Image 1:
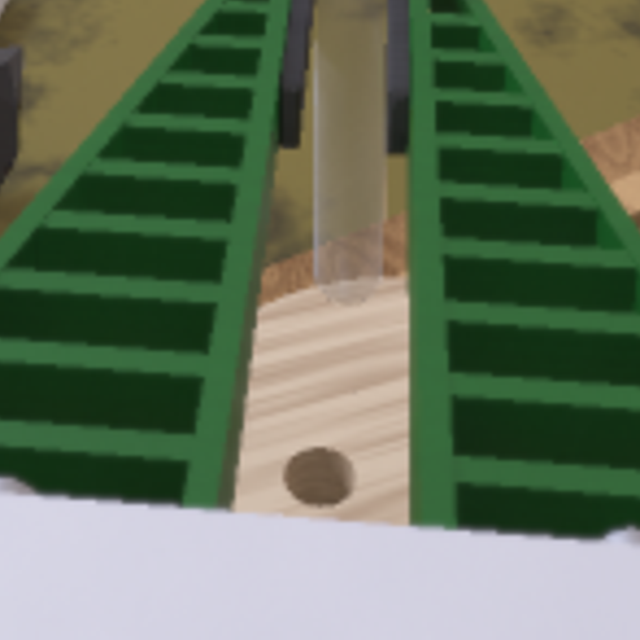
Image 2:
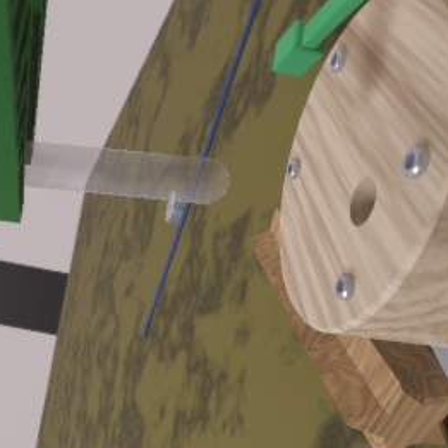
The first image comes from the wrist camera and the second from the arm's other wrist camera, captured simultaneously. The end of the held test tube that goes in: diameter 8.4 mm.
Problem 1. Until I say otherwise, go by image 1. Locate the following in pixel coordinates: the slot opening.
(320, 476)
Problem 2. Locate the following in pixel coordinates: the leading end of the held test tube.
(347, 297)
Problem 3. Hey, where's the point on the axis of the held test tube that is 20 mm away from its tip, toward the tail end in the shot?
(349, 149)
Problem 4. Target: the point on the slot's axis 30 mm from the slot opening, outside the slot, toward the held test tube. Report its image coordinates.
(326, 264)
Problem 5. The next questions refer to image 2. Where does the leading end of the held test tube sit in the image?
(227, 183)
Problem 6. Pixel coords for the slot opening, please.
(362, 201)
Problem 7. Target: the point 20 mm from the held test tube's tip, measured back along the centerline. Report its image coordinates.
(122, 173)
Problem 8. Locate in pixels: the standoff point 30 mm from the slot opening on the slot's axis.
(197, 182)
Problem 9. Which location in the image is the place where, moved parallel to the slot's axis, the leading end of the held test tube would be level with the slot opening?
(353, 197)
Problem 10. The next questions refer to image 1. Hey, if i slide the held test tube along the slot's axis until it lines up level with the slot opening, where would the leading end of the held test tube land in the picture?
(342, 460)
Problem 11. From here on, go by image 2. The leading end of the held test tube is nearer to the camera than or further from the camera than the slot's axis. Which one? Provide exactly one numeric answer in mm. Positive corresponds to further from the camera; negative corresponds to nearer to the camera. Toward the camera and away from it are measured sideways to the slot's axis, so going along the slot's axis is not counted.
3.7
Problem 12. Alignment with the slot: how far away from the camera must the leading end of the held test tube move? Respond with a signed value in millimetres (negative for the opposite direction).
-3.7
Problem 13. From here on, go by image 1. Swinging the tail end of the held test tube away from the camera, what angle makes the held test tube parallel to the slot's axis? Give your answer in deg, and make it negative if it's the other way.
-0.1
